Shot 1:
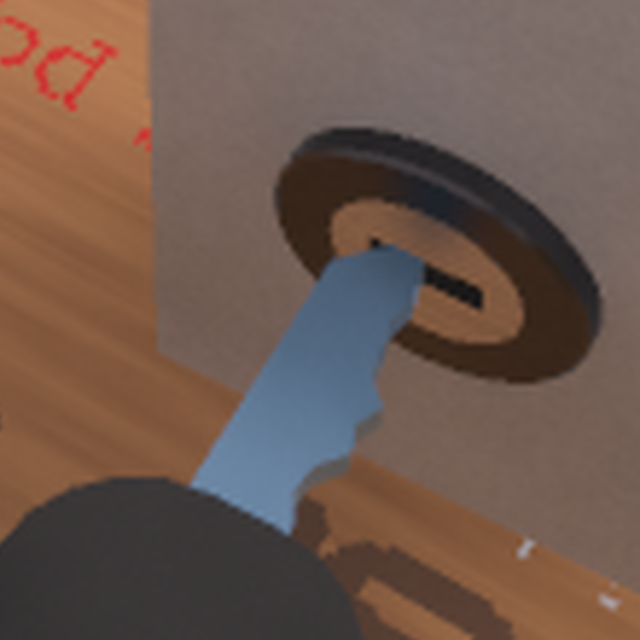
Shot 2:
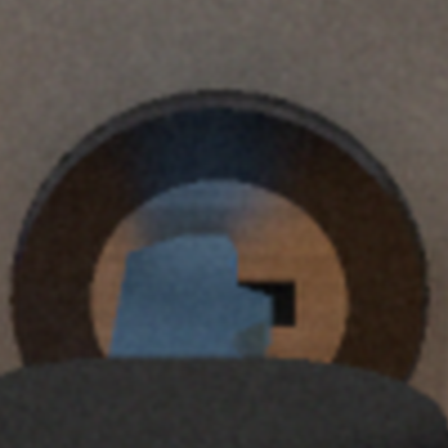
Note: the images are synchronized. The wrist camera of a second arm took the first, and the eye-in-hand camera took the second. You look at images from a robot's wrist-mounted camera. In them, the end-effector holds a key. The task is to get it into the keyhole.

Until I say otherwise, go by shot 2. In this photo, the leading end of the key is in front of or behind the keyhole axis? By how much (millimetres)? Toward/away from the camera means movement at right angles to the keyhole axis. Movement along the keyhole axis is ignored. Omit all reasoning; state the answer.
3.0 mm in front

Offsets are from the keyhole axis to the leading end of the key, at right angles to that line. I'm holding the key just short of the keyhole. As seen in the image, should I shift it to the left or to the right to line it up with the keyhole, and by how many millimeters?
To the right, 1.0 mm

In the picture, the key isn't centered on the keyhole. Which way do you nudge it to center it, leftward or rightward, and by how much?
Rightward, 1.0 mm

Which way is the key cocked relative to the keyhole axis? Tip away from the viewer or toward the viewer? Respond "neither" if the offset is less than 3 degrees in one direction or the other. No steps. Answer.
neither

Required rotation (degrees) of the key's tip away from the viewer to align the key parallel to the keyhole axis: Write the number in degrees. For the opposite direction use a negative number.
-1

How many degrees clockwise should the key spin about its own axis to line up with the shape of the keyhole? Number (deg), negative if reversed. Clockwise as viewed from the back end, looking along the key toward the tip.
0
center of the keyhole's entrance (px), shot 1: (425, 272)
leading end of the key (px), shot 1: (407, 262)
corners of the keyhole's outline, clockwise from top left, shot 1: (369, 234), (484, 289), (481, 311), (368, 256)
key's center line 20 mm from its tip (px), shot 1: (258, 505)
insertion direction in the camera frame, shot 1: [0.53, -0.71, 0.47]
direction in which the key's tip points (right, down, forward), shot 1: [0.52, -0.70, 0.48]
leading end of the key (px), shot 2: (205, 258)
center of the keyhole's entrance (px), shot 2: (219, 303)
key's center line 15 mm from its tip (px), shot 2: (196, 346)
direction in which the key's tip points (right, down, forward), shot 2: [0.00, -0.28, 0.96]
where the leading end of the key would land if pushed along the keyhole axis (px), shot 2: (206, 249)
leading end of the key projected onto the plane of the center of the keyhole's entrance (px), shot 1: (418, 244)

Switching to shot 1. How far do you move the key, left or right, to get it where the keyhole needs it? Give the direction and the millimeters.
1.3 mm right

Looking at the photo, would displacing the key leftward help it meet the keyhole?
No
